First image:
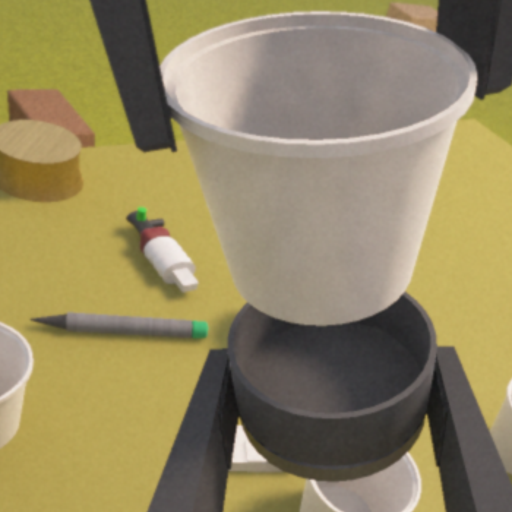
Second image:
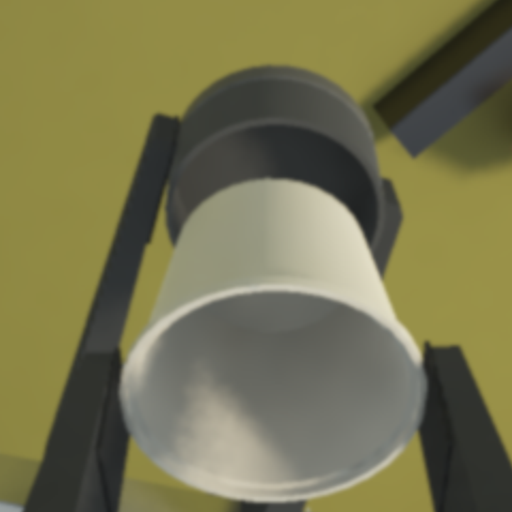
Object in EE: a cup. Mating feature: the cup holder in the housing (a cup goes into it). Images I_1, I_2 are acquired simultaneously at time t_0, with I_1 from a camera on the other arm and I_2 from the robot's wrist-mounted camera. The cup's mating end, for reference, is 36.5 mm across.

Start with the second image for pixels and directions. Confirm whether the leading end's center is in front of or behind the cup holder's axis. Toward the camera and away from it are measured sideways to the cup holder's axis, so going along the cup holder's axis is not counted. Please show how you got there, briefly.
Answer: The second image: leading end at (270, 261), cup holder at (275, 218)
The first image: leading end at (322, 263), cup holder at (332, 336)
Let g be the gap along the axis, d the offset away from the second image's camera, and s the offset to the right in the second image
s ≈ -1.1 mm
In the second image it looks 8.1 mm out along the axis: 0.56 g + 0.83 d = 8.1
In the first image it looks 14.8 mm out along the axis: 0.72 g - 0.66 d + 0.23 s = 14.8
Solving: g = 18.4 mm, d = -2.7 mm
Answer: in front
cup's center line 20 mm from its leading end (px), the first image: (319, 174)
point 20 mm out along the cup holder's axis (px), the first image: (331, 264)
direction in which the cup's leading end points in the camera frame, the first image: [0.00, 0.68, 0.73]
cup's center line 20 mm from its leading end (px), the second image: (272, 329)
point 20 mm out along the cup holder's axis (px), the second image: (276, 277)
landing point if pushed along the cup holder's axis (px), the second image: (269, 207)
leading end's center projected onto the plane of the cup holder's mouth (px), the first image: (323, 329)
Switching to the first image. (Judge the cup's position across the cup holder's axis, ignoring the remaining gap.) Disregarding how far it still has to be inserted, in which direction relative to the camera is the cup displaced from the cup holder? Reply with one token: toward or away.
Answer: away
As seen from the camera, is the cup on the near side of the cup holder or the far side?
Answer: far
